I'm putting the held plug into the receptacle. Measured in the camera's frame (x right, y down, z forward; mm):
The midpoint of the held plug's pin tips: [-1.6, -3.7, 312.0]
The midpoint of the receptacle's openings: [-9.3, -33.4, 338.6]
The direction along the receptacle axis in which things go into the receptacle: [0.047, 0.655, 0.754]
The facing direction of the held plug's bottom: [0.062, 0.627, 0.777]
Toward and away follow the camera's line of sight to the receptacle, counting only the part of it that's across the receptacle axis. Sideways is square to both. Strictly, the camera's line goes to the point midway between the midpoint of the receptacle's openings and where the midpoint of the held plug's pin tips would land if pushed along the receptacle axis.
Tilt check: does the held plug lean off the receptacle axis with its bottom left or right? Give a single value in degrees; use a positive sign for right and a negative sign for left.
1
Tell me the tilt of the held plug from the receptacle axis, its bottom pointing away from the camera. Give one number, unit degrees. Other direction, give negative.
2
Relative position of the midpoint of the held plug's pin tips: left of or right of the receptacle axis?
right
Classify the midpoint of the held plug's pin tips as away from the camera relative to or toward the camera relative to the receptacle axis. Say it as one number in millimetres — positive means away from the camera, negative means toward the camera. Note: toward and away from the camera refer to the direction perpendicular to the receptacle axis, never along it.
-40.3
